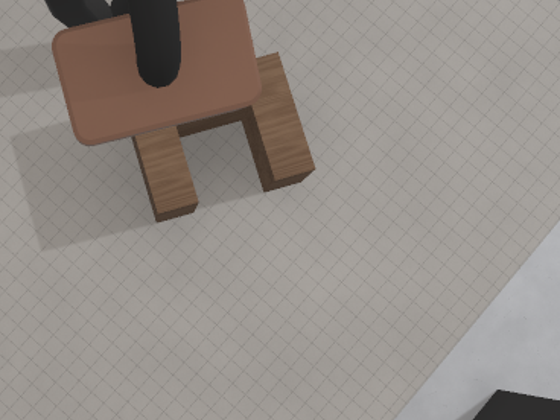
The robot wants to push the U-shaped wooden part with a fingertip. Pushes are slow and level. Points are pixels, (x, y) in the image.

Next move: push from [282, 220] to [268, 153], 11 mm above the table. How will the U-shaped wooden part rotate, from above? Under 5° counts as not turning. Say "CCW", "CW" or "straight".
CCW
